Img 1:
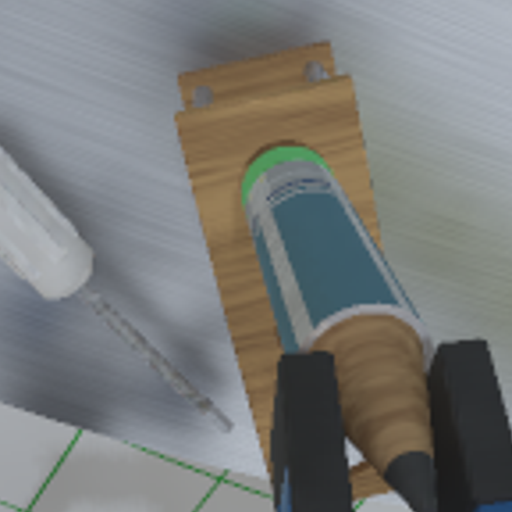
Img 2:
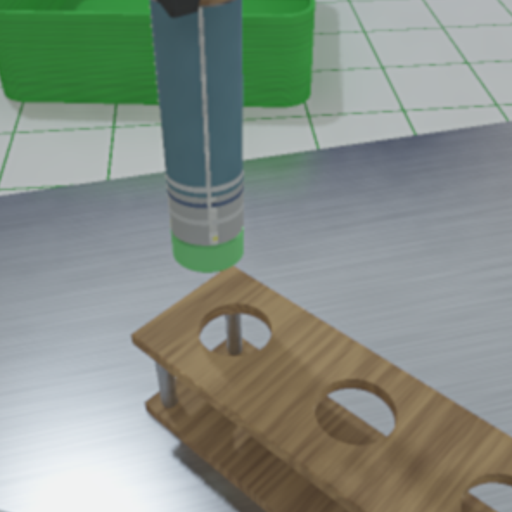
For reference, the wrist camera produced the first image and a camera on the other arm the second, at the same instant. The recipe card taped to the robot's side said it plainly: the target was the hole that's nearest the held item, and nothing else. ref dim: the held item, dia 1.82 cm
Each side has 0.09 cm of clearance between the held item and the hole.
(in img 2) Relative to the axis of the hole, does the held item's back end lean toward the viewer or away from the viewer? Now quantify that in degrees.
Away, 4°
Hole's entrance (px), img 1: [284, 182]
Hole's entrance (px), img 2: [235, 329]
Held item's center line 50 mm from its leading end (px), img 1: [342, 315]
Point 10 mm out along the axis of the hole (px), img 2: [233, 302]
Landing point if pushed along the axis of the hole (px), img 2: [213, 314]
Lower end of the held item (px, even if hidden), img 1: [287, 189]
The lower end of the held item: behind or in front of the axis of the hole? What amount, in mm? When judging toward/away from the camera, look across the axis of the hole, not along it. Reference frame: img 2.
Behind, 6 mm
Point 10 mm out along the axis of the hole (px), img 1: [289, 200]
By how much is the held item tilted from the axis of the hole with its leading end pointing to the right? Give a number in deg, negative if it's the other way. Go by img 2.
-1
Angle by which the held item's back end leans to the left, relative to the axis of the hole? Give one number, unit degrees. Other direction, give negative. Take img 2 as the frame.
-1
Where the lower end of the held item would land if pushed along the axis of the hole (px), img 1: [276, 148]
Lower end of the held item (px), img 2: [208, 253]
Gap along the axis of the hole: 22 mm
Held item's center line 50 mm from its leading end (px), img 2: [198, 60]
